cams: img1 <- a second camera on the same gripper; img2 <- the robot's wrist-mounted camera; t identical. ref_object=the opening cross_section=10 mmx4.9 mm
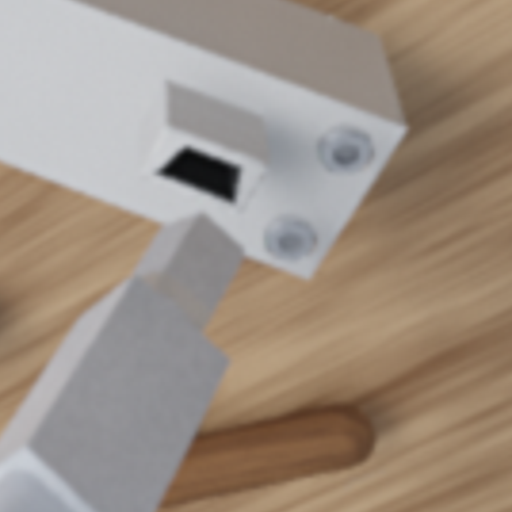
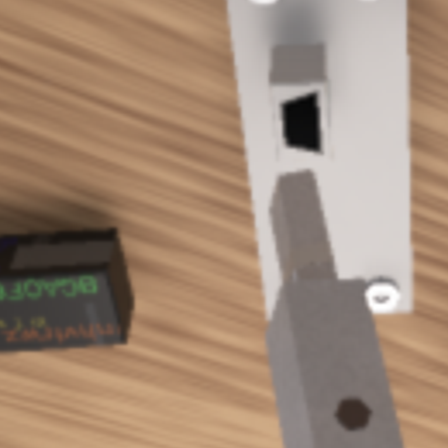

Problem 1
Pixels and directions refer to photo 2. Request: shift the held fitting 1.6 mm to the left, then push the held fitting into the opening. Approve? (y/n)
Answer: No. That move goes the wrong way. Tilt the held fitting's back end 10° to the left and 18° toward the viewer, pivoting on its tip. Twist it 14° anticlockwise, as seen from its back end. Move the held fitting 1.6 mm to the right. Then push it straight in.
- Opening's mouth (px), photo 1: (203, 172)
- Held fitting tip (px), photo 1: (212, 237)
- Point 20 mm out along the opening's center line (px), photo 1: (210, 272)
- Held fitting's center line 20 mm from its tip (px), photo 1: (149, 344)
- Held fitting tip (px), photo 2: (288, 188)
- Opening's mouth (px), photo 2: (301, 124)
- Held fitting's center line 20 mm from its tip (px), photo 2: (314, 314)
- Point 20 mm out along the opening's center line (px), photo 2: (301, 203)
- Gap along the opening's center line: 15.8 mm
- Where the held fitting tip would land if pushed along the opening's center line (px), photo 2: (290, 126)
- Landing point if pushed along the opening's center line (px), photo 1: (207, 161)

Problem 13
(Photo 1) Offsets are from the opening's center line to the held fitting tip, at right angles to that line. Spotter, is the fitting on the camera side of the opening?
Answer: Yes
